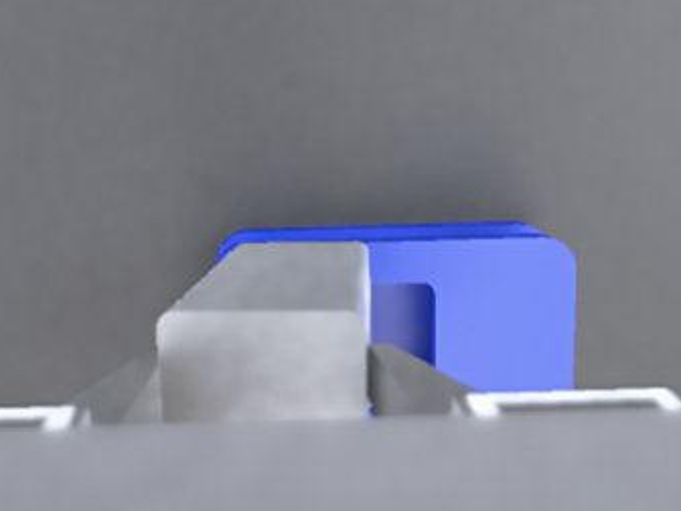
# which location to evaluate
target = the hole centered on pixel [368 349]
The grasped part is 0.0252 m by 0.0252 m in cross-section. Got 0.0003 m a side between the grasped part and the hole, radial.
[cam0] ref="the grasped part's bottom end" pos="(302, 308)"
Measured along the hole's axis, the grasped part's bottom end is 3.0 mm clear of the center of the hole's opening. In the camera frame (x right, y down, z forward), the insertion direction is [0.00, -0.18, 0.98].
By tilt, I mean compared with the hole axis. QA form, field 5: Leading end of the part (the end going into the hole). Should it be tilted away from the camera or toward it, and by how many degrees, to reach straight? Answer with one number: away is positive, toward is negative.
-4°
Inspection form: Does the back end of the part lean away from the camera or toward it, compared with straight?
The back end leans 4° toward the camera.
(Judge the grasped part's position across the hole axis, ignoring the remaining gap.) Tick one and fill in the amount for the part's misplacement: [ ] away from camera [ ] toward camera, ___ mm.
Toward camera, 12.1 mm
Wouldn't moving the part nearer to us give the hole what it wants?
No
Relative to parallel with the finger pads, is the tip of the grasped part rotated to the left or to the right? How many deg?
right, 7°
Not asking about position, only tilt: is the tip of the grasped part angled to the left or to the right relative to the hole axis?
right
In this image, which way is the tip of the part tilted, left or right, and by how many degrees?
Right, 6 degrees
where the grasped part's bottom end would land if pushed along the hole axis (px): (301, 304)
